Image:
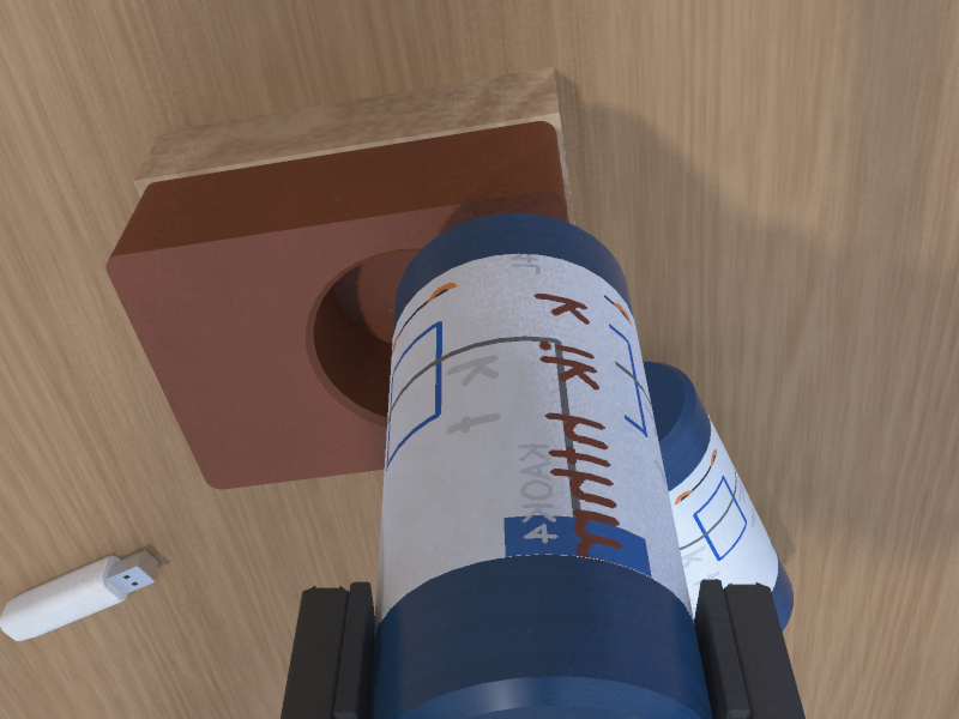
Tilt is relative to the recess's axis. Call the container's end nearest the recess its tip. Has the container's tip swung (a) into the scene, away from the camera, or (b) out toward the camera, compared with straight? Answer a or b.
b
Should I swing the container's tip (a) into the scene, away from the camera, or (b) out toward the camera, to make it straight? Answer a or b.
a
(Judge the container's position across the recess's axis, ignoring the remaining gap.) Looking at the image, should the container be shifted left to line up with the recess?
Yes
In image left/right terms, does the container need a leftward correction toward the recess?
Yes
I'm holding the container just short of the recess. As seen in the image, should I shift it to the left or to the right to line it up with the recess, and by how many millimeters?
To the left, 16 mm
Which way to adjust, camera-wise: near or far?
Far.
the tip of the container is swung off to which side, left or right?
left
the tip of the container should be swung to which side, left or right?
right
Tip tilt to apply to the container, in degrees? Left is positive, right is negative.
-1.5°
